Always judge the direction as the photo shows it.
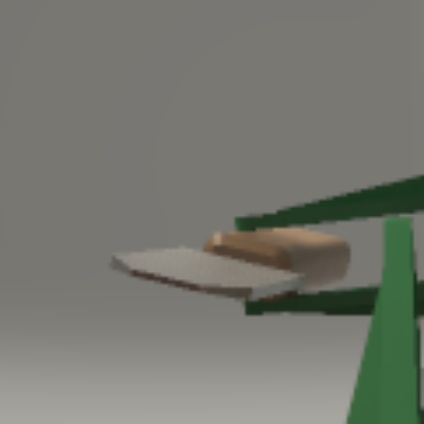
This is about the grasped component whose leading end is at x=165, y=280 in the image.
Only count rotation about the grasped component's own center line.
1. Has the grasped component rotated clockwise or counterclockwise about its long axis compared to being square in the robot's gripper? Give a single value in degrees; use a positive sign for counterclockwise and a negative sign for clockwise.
-19

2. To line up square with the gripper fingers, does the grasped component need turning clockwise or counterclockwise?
counterclockwise
